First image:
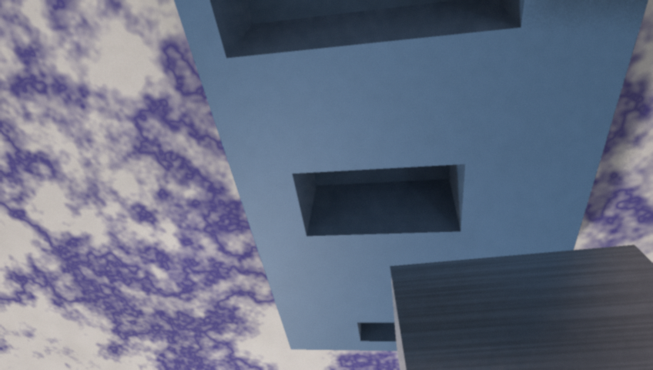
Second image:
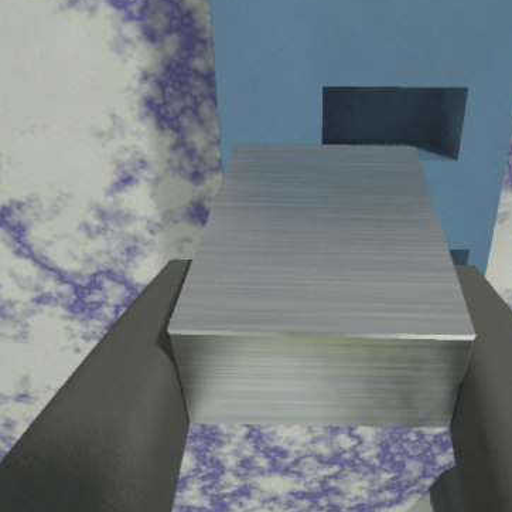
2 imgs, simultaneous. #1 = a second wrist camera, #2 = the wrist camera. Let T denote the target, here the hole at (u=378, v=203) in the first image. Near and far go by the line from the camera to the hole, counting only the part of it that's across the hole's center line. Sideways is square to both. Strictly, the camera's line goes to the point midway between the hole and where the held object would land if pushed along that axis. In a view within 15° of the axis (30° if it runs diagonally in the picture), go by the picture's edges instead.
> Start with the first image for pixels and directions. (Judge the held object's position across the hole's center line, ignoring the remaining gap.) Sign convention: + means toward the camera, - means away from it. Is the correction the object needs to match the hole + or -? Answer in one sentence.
The correction is -.

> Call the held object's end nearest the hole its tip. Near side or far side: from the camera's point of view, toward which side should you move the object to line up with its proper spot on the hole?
Far side

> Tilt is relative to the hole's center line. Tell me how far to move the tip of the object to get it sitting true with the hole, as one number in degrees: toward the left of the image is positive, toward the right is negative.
-6°

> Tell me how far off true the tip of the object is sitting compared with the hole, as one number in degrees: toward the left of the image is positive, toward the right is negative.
6°

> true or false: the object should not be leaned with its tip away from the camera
true

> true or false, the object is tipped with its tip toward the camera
false

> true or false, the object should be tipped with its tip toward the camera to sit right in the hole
true

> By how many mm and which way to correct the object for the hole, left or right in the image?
27 mm left

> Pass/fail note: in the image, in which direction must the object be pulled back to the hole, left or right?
Left
